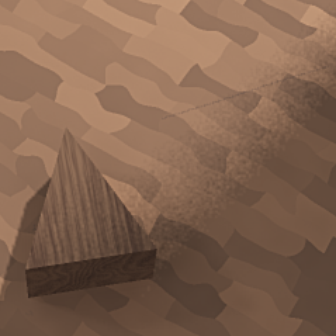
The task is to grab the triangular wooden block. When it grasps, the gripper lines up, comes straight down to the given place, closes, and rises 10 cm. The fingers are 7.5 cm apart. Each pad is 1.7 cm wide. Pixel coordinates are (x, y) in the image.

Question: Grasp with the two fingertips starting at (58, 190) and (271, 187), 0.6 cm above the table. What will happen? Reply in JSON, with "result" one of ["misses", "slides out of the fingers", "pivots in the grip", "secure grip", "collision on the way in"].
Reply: {"result": "collision on the way in"}
